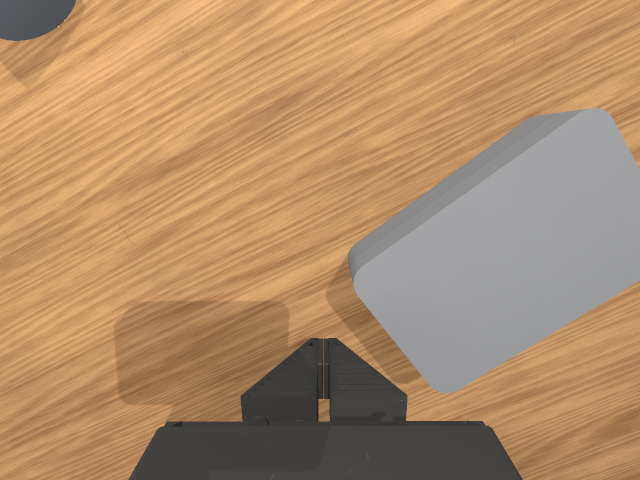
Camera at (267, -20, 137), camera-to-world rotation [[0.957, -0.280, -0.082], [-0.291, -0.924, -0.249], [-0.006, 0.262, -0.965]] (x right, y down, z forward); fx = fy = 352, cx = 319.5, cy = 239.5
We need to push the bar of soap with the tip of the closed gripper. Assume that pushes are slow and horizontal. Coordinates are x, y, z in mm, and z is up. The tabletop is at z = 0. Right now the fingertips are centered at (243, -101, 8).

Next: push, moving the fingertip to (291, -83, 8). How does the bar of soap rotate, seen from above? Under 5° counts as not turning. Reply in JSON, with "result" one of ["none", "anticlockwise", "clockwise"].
{"result": "none"}
